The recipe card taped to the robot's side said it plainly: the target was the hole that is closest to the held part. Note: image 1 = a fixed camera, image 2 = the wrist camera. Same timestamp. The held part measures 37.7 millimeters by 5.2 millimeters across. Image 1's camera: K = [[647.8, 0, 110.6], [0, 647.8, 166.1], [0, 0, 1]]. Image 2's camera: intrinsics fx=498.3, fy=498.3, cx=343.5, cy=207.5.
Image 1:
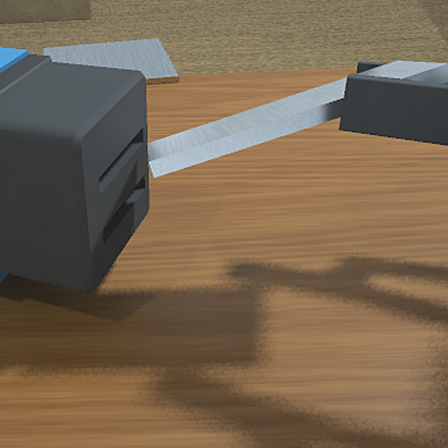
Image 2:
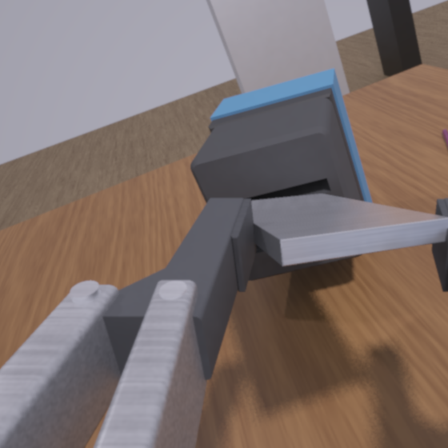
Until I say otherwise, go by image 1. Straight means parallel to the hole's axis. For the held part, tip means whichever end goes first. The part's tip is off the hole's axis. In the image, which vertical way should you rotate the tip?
Up
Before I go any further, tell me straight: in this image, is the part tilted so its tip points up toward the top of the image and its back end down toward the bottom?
No
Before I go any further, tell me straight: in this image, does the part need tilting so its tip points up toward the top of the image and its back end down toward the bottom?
Yes
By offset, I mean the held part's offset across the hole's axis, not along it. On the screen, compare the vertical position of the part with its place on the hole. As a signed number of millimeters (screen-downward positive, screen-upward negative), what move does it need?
+1.1 mm
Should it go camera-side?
No.
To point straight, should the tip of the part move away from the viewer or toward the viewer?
away
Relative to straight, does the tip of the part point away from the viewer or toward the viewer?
toward
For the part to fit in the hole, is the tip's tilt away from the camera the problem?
No
